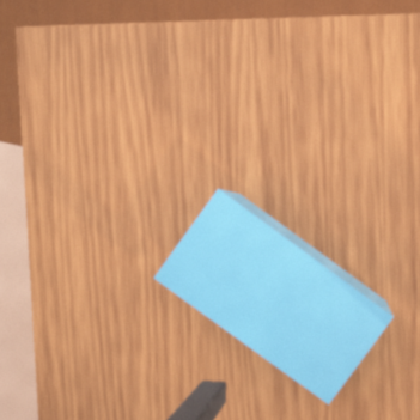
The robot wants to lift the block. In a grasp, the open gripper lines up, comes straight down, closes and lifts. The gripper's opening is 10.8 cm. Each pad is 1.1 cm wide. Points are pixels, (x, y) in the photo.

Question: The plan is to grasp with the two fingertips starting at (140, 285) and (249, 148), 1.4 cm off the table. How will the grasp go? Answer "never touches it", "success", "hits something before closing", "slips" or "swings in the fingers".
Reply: never touches it
